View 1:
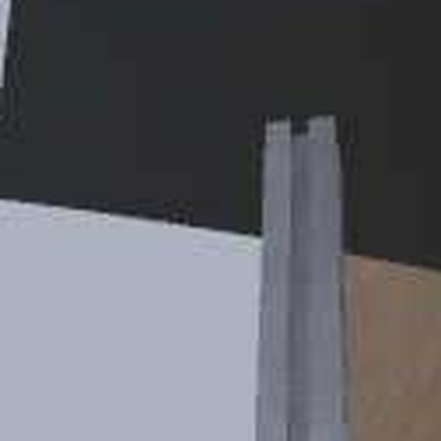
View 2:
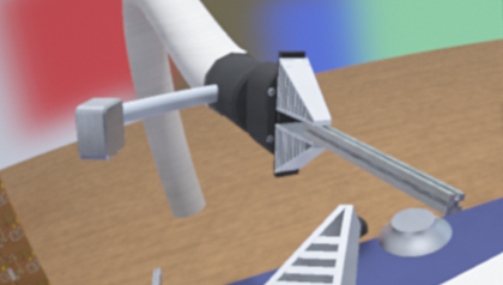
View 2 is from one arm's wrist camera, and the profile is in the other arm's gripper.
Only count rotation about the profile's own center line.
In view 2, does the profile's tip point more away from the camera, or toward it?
Toward
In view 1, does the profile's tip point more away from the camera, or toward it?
Away
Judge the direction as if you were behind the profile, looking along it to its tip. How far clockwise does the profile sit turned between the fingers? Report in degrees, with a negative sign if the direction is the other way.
-7
